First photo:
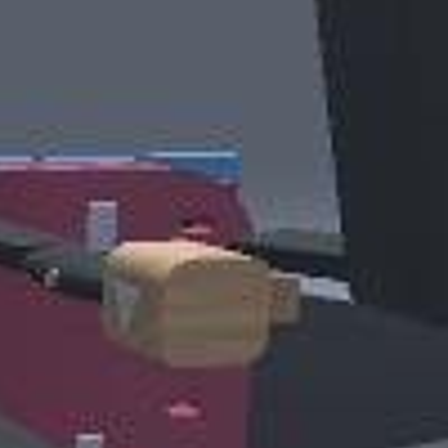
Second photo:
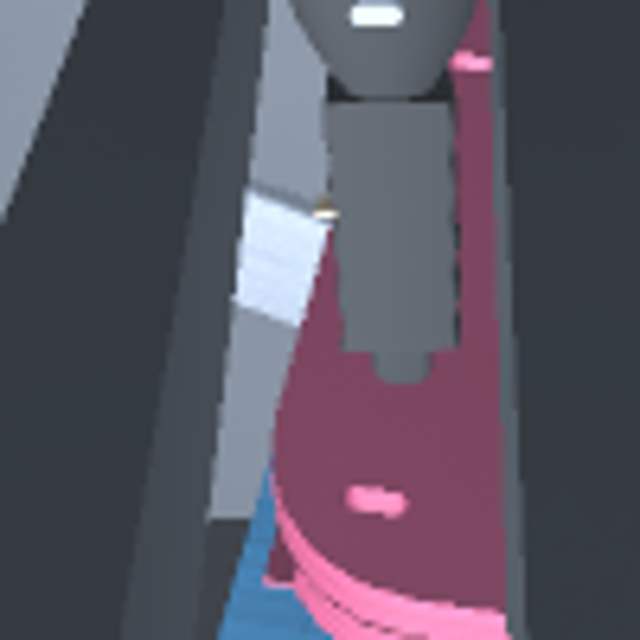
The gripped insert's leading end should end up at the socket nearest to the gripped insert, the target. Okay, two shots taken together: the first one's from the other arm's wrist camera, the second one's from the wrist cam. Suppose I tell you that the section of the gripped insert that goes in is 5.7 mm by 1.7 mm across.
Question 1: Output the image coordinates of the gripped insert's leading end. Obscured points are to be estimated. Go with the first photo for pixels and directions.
x=238, y=243
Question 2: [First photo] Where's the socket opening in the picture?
x=197, y=224
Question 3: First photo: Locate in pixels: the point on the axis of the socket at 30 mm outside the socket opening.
x=291, y=245
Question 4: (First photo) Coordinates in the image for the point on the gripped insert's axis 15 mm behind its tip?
x=289, y=249
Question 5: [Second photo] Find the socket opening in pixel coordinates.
x=374, y=500
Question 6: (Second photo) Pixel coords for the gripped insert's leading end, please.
x=403, y=376
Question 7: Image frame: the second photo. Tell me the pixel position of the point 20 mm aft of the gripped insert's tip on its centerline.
x=396, y=243
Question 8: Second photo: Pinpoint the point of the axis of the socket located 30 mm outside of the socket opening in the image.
x=365, y=307
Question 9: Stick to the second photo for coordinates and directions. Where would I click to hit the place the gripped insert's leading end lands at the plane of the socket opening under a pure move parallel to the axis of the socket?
x=407, y=499
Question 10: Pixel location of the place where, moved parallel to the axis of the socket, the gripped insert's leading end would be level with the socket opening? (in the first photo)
x=180, y=229
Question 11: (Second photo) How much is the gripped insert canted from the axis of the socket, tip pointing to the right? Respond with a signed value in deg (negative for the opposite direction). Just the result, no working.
1
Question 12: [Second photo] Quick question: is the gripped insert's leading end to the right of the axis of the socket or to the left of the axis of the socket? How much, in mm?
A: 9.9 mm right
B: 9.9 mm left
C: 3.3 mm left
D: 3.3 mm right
D
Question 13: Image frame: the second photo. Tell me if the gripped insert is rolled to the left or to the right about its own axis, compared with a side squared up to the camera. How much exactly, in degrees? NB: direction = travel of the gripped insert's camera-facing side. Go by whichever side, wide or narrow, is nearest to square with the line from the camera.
Unclear from this view: probably between 17° left and 13° right. I'd look again from closer, or from another side.
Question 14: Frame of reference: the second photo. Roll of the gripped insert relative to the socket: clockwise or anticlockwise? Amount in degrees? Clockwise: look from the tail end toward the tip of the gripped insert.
Can't tell exactly from this view: probably between 6° anticlockwise and 36° anticlockwise. I'd look again from closer, or from another side.
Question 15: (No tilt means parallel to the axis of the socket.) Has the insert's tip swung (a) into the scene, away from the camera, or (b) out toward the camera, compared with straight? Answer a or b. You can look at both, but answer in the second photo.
a
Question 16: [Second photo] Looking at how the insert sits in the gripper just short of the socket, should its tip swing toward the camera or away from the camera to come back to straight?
Its tip should swing 3° toward the camera.
